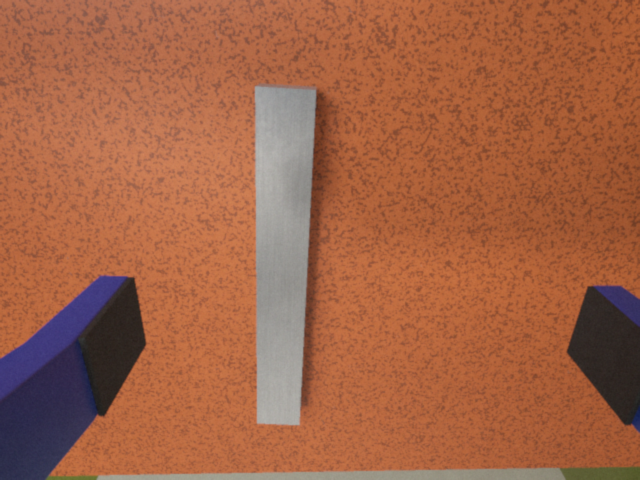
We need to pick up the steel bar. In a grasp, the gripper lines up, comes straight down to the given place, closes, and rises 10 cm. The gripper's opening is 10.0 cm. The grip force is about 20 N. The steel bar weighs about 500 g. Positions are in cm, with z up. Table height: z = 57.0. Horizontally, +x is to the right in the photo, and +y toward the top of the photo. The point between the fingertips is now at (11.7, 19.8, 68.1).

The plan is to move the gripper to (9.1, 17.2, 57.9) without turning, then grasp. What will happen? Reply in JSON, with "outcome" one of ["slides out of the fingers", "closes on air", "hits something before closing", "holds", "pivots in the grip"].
{"outcome": "holds"}

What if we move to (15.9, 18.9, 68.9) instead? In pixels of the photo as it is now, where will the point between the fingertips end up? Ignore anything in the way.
(549, 368)

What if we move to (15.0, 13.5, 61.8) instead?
(418, 354)
